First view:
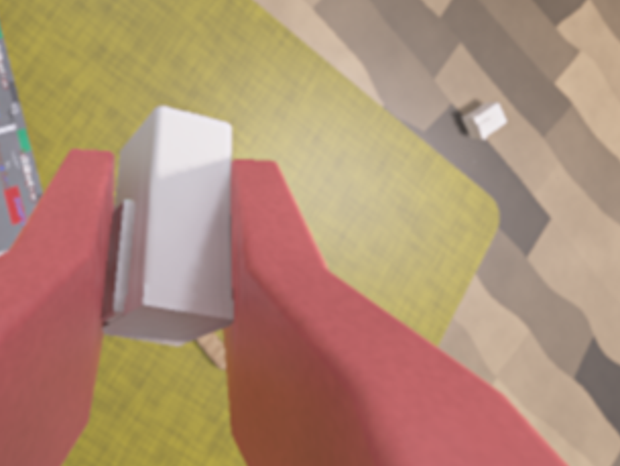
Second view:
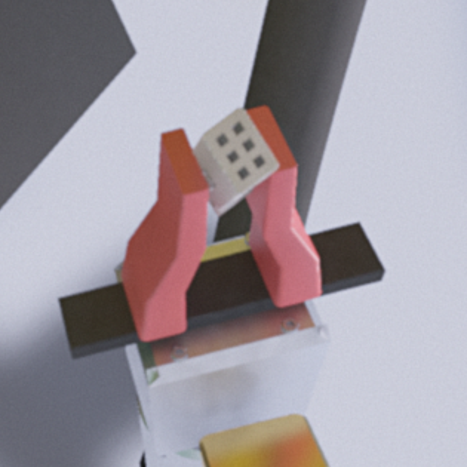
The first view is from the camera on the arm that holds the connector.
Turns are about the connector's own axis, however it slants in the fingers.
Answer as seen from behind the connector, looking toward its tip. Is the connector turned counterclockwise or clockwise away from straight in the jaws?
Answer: Clockwise
